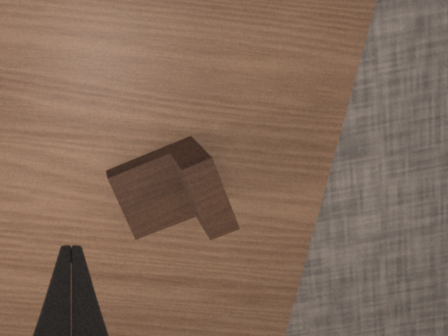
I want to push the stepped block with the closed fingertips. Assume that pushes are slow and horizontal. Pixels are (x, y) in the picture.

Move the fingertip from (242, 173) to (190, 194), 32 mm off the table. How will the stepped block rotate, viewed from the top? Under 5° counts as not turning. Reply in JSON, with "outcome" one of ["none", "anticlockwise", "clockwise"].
{"outcome": "none"}
